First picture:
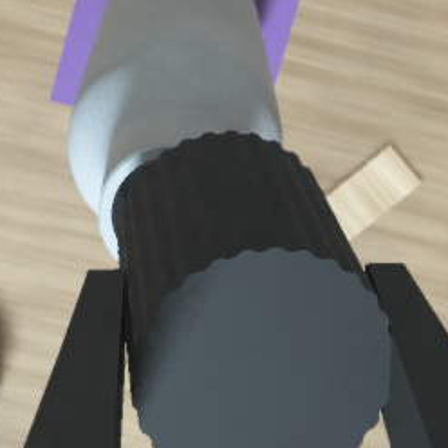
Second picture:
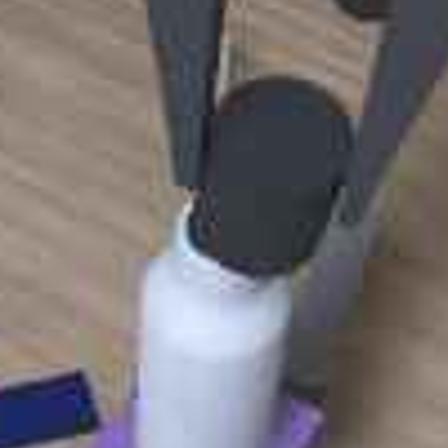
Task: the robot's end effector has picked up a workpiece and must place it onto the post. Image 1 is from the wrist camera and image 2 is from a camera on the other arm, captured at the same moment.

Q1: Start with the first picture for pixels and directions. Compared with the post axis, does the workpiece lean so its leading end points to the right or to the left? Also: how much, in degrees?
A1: 6° left
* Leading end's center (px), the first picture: (223, 231)
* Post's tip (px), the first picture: (172, 214)
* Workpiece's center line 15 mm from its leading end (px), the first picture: (241, 294)
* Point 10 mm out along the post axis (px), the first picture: (170, 251)
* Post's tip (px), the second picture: (224, 228)
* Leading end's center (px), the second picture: (256, 222)
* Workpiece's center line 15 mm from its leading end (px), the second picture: (271, 179)
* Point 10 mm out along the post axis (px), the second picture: (227, 198)
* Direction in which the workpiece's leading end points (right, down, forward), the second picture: [-0.12, 0.45, 0.89]
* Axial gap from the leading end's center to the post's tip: 5 mm
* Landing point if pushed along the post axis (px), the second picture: (255, 236)
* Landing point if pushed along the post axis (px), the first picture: (222, 215)
